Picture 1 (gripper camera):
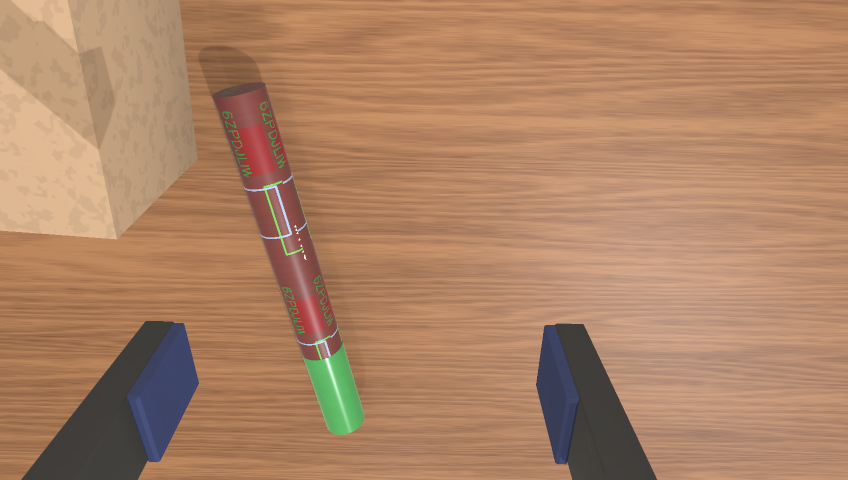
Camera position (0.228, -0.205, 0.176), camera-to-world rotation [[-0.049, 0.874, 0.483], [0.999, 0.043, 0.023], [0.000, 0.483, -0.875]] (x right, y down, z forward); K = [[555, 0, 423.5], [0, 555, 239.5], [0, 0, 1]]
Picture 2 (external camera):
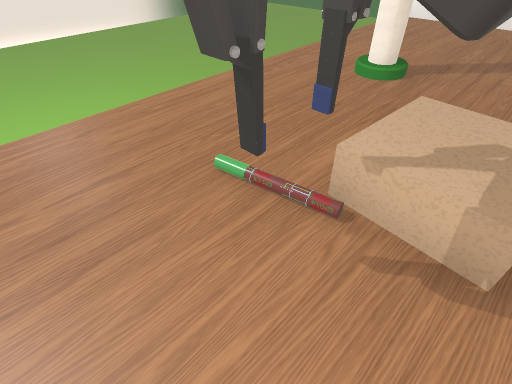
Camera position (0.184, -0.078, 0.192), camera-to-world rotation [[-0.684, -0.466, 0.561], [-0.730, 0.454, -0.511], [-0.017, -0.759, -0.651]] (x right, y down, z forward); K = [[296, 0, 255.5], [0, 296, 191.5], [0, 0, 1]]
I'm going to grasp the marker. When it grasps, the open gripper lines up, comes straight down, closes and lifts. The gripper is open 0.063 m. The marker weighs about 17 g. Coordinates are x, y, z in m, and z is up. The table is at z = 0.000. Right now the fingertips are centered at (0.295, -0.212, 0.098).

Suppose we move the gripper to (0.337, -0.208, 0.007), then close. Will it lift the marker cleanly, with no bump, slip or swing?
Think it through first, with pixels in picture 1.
Open fingertips: (313, 276) and (487, 277)
Their height above the table: 0.007 m
Way in: a finger hits the marker at (300, 306).
Answer: No
